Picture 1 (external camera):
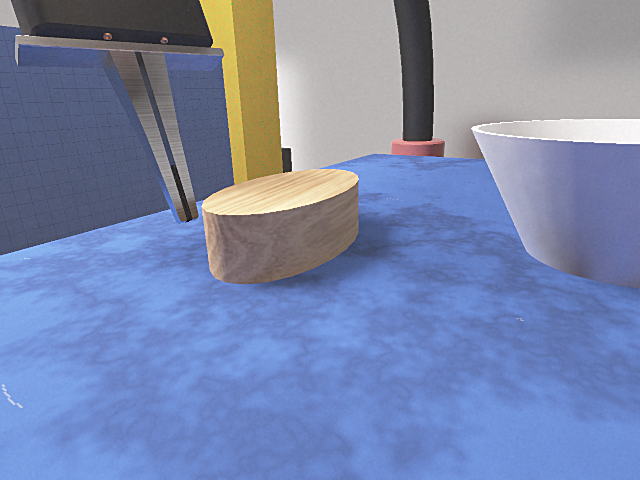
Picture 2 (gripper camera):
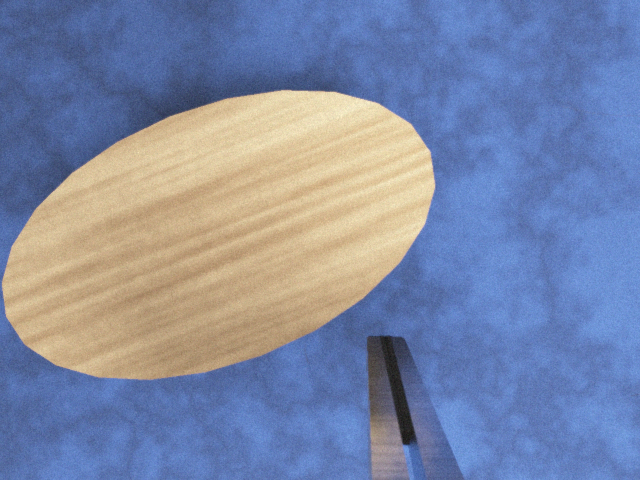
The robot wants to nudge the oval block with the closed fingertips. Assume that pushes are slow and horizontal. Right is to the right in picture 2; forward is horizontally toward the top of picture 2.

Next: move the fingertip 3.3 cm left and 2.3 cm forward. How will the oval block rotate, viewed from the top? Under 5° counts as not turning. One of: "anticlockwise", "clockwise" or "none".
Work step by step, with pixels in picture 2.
The push goes from (384, 341) to (290, 277).
In picture 2, it goes mostly left.
The center of mass is at (232, 236).
The push's line passes through the center of mass.
Pushing left, through the center of mass, slides it with almost no turn.
Answer: none
